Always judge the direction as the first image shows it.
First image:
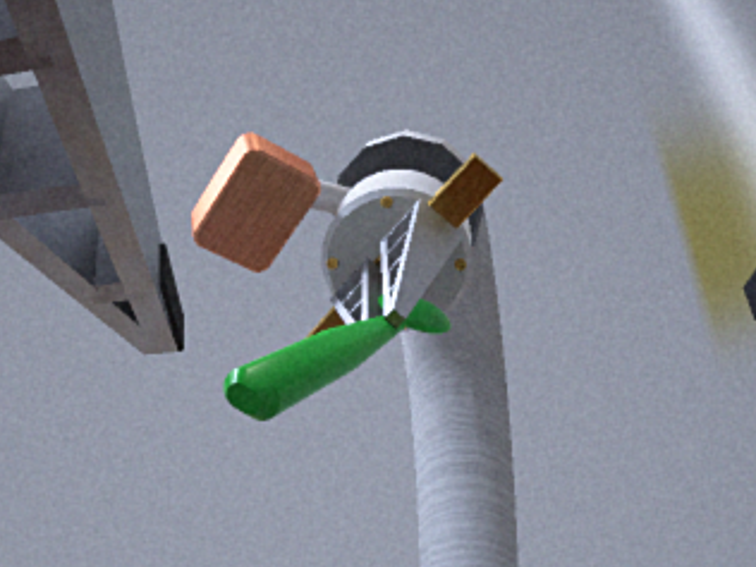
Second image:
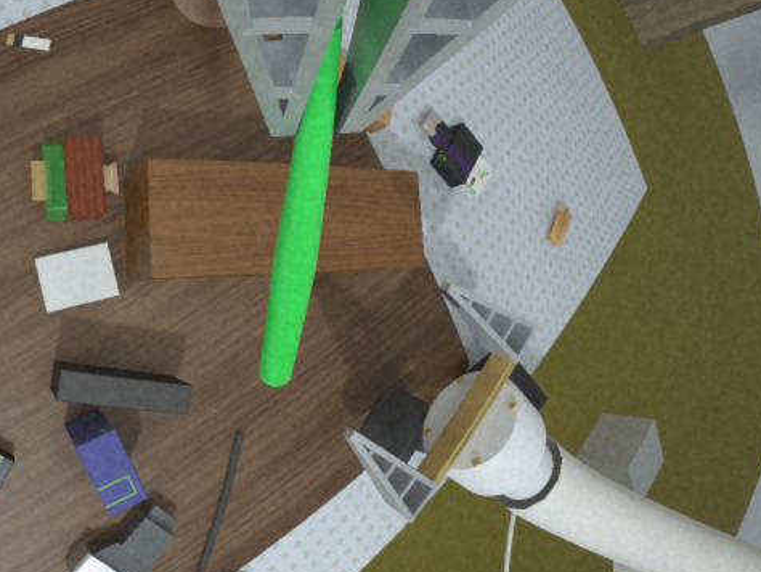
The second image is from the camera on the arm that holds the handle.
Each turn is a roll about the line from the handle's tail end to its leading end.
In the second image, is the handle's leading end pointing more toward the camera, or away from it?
away

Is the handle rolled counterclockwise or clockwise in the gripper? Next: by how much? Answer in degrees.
17 degrees counterclockwise

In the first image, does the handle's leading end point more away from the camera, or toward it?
toward
